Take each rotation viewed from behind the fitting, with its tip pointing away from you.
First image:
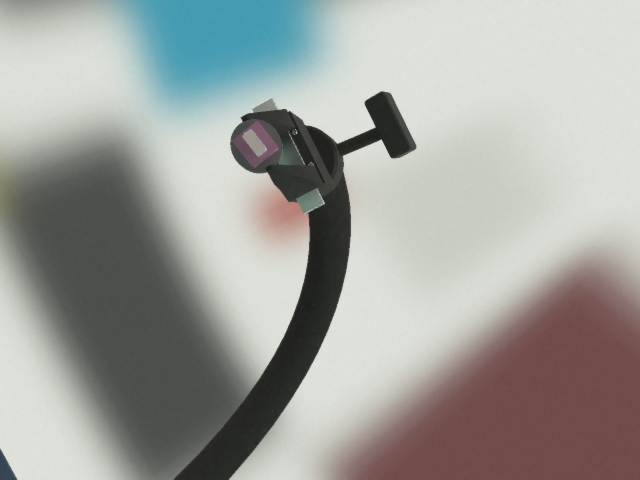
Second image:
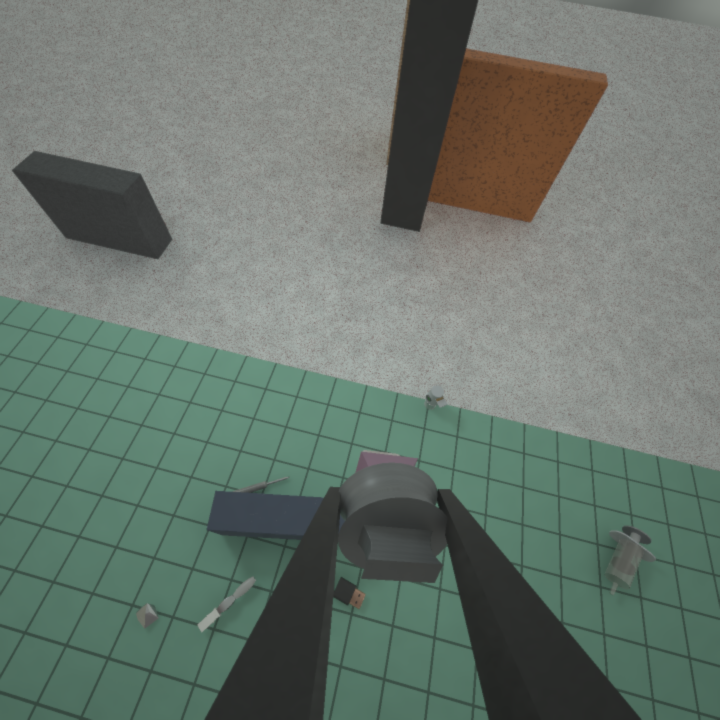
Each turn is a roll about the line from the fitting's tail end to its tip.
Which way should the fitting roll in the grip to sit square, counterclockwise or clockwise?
counterclockwise
